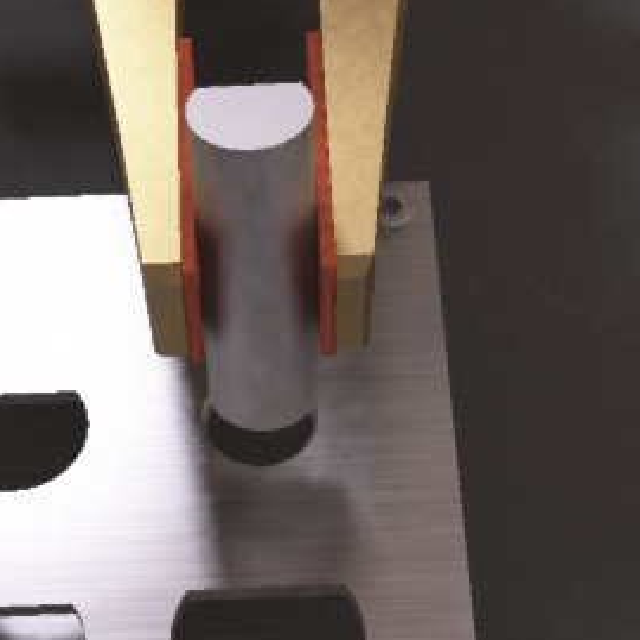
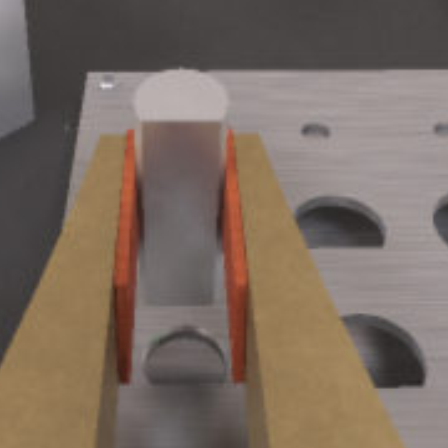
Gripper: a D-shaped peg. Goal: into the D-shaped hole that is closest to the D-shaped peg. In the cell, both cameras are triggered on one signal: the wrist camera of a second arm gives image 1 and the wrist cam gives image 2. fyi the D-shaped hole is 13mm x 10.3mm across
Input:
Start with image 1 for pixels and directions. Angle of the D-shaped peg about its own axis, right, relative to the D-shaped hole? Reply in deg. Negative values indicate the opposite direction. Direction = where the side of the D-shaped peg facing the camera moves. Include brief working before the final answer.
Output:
Across its bottom, its midline runs from (209, 392) to (320, 386)
Matched to the D-shaped hole, that would run from (209, 392) to (320, 386)
So it's rolled about 0°
Final answer: 0
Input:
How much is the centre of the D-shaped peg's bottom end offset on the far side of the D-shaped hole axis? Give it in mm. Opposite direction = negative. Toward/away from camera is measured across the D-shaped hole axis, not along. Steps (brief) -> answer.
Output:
Image 1: bottom at (264, 389), D-shaped hole at (259, 417)
Image 2: bottom at (179, 285), D-shaped hole at (185, 361)
Let g be the gap along the axis, d the offset away from image 1's camera, and s the offset to the right in image 1
s ≈ 0.8 mm
In image 1 it looks 3.2 mm out along the axis: 0.56 g + 0.83 d = 3.2
In image 2 it looks 11.0 mm out along the axis: 0.64 g - 0.77 d - 0.01 s = 11.0
Solving: g = 12.1 mm, d = -4.3 mm
Final answer: -4.3
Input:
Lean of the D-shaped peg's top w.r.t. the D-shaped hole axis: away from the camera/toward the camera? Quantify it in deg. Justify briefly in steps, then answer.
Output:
If it were straight, the D-shaped peg would be seen about 35° from end-on
It's seen about 44° from end-on
Its top leans 44 - 35 = 9° away from the camera, so its bottom points toward the camera
Final answer: Away, 9°
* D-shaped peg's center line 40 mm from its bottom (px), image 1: (249, 111)
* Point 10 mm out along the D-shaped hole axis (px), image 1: (256, 370)
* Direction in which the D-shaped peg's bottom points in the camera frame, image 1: [0.05, 0.66, 0.75]
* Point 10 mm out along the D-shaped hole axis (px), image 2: (185, 316)
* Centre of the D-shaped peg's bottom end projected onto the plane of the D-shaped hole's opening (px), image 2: (180, 339)
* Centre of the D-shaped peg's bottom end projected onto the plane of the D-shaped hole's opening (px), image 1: (267, 446)
